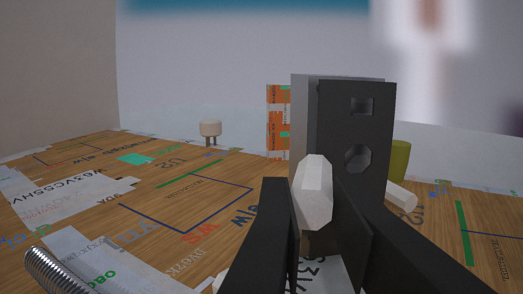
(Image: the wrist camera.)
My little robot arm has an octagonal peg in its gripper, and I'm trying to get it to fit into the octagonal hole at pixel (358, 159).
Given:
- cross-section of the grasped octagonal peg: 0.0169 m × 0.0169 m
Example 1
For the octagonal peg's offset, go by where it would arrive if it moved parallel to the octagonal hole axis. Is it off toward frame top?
No
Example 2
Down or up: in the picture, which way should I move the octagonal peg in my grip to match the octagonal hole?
up
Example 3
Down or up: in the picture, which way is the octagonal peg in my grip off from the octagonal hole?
down
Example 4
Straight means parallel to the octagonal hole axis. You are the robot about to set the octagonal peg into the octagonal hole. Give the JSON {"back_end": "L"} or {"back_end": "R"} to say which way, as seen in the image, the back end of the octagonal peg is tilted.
{"back_end": "L"}
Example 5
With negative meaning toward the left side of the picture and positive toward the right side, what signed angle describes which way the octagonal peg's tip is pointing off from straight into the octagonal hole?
+20°
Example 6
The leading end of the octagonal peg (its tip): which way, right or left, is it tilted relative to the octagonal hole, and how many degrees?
Right, 20°
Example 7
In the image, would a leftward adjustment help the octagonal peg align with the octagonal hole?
No
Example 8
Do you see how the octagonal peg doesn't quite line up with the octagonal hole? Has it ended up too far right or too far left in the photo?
It's ended up too far left.
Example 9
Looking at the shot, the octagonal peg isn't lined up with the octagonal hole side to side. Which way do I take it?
Right
